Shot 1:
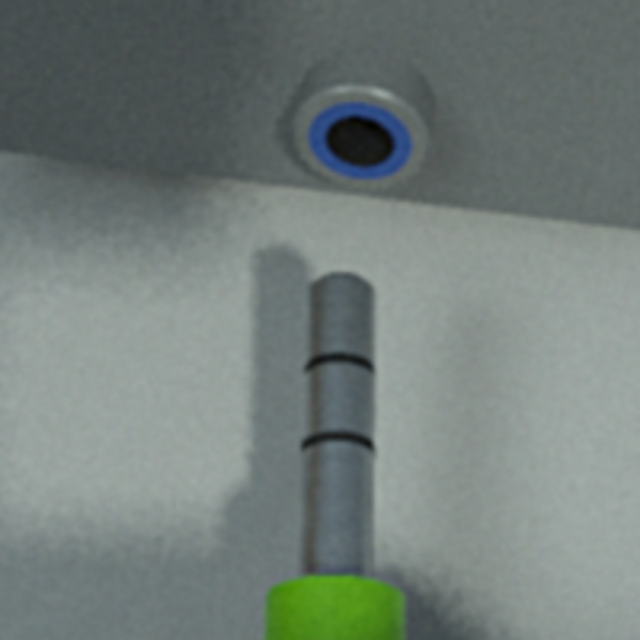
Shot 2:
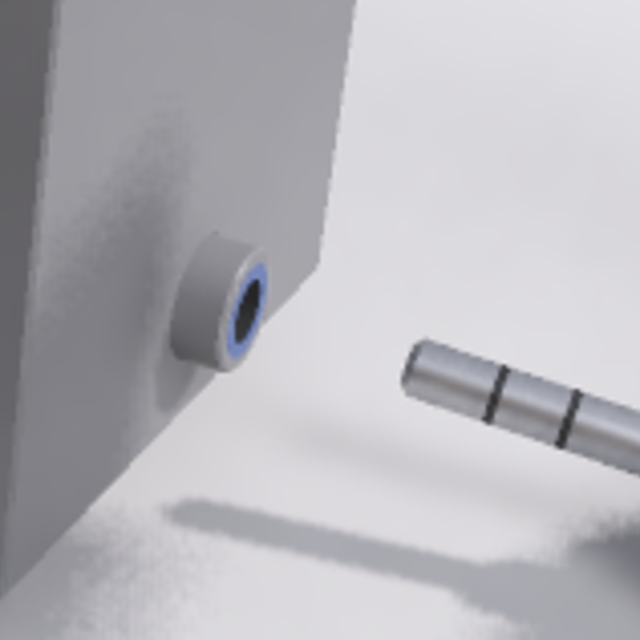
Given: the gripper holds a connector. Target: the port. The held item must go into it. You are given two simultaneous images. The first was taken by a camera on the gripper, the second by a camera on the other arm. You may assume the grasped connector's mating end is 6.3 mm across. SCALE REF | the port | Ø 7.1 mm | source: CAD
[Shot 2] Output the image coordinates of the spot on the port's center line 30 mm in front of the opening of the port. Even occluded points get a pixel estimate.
[524, 393]
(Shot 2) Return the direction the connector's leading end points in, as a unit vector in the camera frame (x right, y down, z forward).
[-0.90, -0.32, 0.29]
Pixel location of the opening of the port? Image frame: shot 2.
[247, 311]
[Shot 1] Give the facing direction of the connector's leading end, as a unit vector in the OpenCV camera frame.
[0.02, -0.87, 0.49]
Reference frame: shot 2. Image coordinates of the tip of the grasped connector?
[407, 364]
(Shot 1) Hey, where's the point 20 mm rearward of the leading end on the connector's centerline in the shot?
[337, 484]
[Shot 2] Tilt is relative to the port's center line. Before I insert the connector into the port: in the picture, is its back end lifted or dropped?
Dropped
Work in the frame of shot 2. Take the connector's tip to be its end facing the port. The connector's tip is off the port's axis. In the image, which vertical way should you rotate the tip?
Down
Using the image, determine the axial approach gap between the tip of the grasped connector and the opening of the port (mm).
18
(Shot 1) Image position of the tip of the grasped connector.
[341, 284]
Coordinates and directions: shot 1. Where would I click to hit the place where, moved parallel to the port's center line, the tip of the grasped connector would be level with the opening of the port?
[367, 150]
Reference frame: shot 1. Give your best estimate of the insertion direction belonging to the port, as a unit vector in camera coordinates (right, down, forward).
[0.14, -0.80, 0.59]
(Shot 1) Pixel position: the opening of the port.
[359, 141]
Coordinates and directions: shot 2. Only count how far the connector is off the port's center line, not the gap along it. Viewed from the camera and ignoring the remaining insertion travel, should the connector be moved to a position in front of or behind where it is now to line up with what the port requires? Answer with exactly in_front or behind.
in_front
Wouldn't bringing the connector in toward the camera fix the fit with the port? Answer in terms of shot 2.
Yes
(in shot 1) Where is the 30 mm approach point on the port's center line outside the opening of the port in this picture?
[311, 386]
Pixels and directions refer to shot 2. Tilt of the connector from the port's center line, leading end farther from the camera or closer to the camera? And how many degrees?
9.9° closer
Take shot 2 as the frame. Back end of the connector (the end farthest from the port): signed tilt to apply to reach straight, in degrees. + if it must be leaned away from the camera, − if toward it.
-9.9°
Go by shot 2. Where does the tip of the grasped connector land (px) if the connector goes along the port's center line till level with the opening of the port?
[248, 317]
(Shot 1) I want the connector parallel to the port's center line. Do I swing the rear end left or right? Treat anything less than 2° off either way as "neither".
Left
